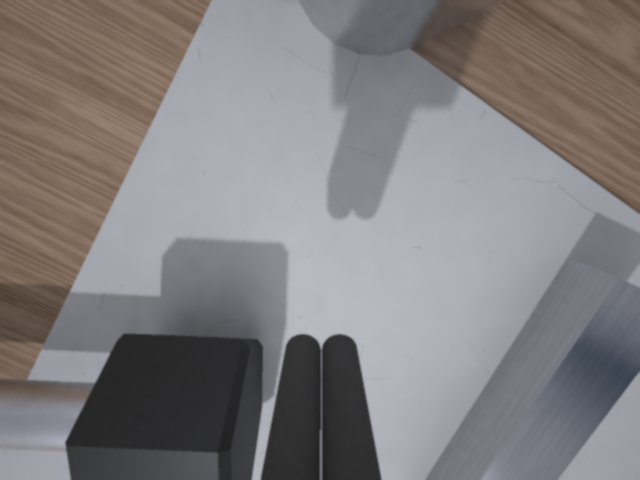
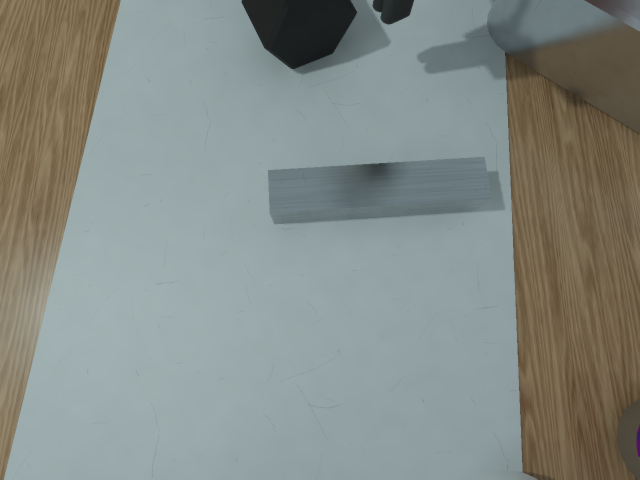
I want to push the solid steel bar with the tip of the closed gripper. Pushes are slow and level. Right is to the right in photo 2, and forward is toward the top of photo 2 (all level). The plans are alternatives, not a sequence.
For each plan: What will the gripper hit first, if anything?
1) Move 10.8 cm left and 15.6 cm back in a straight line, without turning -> Nothing
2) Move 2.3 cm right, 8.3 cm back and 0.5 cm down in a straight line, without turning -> Nothing
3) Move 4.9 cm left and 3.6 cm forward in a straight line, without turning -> The dumbbell
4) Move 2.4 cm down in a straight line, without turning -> Nothing
